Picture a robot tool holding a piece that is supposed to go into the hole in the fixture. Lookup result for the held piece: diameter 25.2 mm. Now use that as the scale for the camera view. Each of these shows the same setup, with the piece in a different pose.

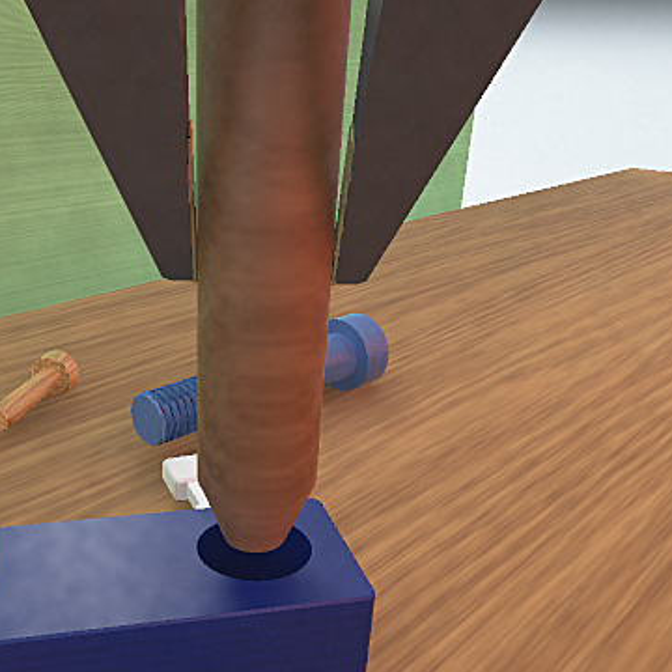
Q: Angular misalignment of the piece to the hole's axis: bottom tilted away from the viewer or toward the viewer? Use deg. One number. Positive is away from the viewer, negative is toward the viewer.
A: 0
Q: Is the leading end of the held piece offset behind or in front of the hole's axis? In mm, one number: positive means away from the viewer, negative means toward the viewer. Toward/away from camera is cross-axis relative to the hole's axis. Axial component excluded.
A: 0.0
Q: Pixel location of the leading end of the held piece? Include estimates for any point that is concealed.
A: (254, 535)
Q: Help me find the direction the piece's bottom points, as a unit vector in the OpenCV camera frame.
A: [-0.02, 0.89, 0.45]

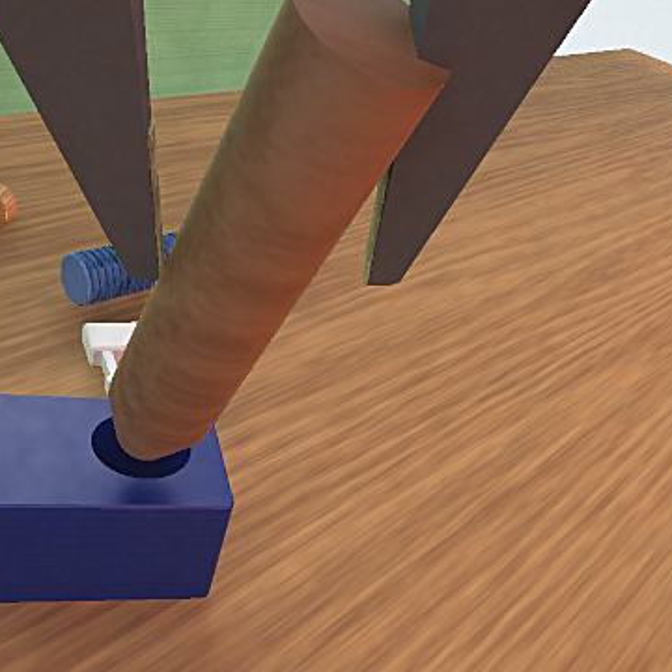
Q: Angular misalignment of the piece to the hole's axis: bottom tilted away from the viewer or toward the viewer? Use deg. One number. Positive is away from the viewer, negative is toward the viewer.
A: 15
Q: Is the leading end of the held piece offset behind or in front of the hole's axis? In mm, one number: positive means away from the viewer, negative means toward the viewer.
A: -6.1
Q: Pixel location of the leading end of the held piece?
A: (143, 436)
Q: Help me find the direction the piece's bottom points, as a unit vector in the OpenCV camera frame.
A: [-0.38, 0.50, 0.78]

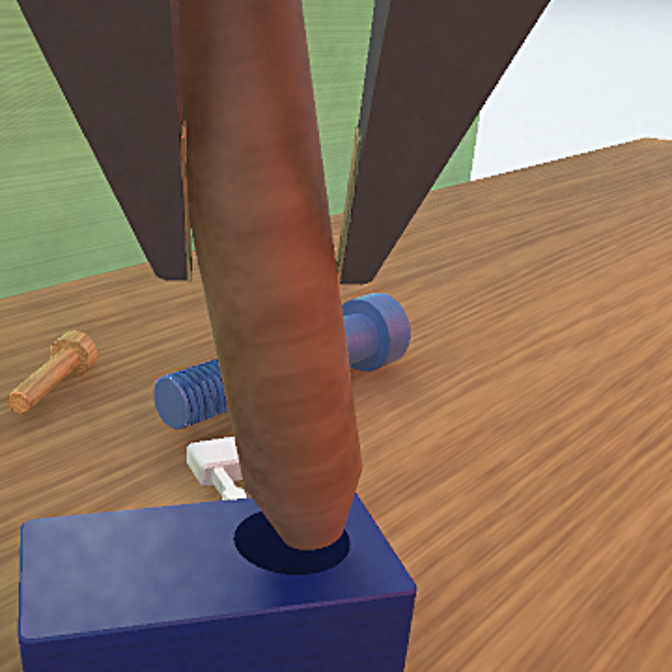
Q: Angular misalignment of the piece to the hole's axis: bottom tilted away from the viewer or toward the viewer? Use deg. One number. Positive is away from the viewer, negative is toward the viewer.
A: -1
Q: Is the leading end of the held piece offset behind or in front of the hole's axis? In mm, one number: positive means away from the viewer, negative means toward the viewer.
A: 1.0
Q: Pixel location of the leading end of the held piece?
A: (312, 532)
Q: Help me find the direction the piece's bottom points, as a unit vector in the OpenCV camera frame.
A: [0.18, 0.88, 0.44]

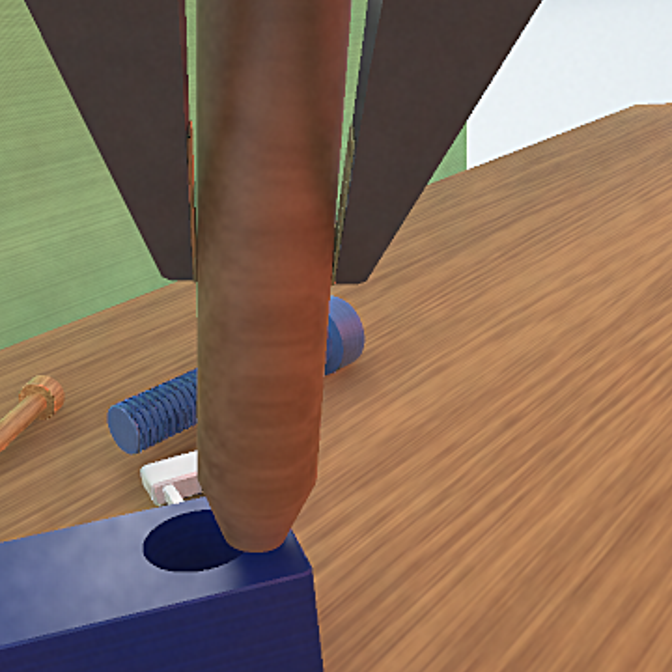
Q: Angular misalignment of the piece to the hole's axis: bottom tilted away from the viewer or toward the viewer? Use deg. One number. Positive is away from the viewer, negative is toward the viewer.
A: 1
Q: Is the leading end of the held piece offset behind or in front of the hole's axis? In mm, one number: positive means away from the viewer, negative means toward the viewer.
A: -5.4
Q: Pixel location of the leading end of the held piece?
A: (254, 535)
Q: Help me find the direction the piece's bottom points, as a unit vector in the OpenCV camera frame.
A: [-0.02, 0.89, 0.45]
